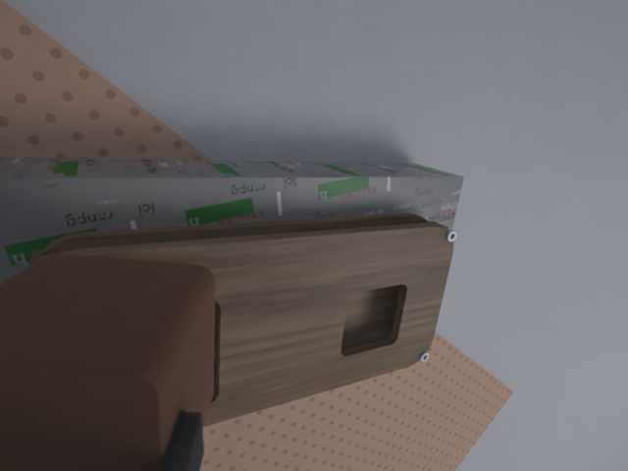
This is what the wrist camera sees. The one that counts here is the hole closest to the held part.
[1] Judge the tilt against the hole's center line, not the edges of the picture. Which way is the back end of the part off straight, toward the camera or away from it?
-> Toward the camera, by 2.6°.
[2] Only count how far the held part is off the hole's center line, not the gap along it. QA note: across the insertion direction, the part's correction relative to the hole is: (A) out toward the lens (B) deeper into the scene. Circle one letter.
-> B
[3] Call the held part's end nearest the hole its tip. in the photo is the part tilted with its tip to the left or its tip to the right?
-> right
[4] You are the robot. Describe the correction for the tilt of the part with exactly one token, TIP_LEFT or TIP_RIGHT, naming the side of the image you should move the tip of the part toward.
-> TIP_LEFT
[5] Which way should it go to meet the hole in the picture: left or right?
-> Right
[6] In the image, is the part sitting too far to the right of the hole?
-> No
